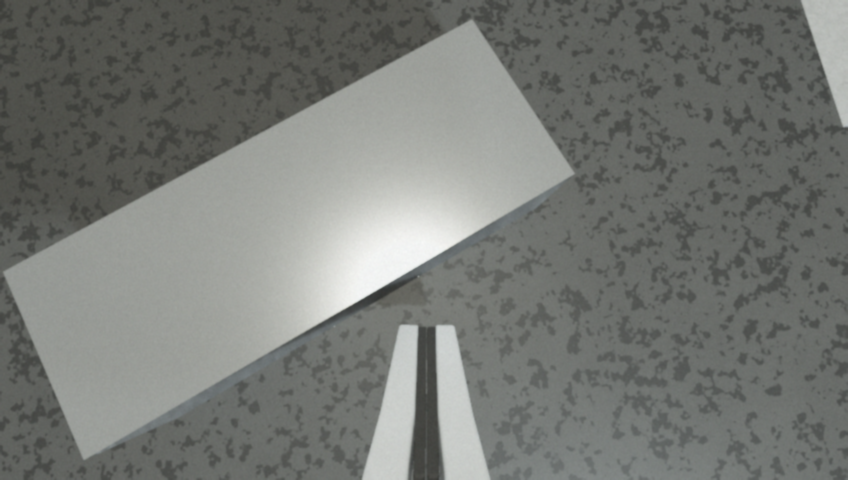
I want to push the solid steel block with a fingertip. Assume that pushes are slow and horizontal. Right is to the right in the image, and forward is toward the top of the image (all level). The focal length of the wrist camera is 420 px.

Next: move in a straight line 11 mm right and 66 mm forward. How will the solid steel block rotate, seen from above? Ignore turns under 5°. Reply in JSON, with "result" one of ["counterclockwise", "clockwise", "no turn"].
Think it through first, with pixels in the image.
The push goes from [426, 340] to [467, 92].
In the image, it goes mostly up.
The center of mass is at [313, 234].
The push's line passes right of the center of mass.
Pushing up, right of the center of mass, turns it counterclockwise.
Answer: {"result": "counterclockwise"}
